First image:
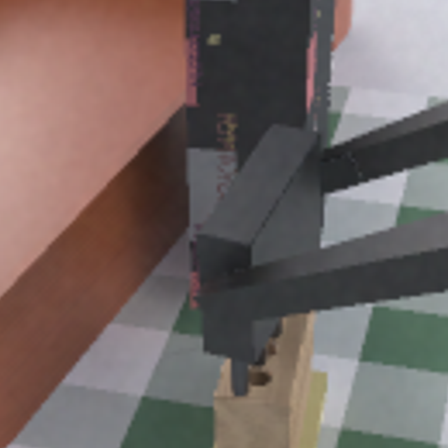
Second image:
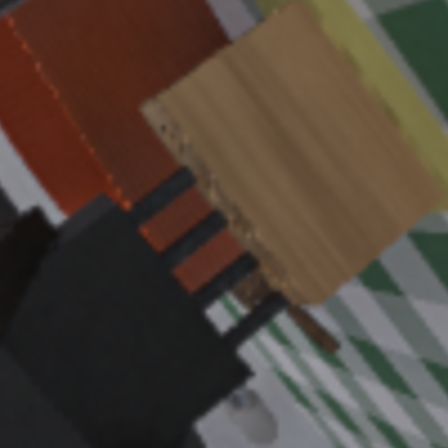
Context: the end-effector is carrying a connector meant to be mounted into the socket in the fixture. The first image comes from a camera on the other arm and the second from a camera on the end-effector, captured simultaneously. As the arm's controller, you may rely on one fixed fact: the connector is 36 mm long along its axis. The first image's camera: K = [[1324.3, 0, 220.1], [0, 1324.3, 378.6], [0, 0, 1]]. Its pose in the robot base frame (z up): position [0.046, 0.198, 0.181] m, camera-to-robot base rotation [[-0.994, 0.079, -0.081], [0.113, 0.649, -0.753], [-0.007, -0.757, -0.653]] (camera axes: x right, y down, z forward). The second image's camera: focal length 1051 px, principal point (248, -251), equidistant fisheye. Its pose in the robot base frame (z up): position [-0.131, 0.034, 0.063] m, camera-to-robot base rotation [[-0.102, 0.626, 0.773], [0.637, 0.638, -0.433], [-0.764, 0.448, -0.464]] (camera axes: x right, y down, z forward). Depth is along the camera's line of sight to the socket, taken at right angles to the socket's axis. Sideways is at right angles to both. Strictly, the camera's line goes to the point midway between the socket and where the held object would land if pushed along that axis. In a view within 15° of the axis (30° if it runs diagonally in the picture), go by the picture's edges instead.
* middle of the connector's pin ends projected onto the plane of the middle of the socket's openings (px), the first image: (265, 350)

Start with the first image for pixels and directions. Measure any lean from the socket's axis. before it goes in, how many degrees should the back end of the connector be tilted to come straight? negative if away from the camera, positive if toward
-2.2°

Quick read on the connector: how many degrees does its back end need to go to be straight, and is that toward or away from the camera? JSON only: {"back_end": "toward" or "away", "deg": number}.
{"back_end": "away", "deg": 2.2}
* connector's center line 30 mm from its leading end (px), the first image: (262, 208)
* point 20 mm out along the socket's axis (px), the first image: (270, 242)
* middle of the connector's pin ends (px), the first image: (265, 347)
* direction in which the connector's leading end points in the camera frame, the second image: [0.75, -0.49, 0.45]
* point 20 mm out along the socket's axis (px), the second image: (109, 289)
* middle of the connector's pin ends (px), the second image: (238, 236)

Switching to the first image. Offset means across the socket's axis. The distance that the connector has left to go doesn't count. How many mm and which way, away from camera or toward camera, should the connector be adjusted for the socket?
5 mm away from the camera.

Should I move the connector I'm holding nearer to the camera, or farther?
I should move it farther.
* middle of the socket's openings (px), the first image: (268, 333)
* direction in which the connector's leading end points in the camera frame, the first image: [0.04, 0.73, 0.68]

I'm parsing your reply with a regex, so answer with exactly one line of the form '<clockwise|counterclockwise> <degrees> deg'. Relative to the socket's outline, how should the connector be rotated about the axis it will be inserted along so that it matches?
counterclockwise 12.0 deg

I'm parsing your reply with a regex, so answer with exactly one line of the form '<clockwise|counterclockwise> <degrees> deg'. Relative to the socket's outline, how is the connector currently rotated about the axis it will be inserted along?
clockwise 12.0 deg
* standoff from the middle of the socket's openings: 1 mm
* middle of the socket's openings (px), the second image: (222, 207)
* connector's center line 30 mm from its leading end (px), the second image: (72, 366)
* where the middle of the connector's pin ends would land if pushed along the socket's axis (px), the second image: (242, 233)
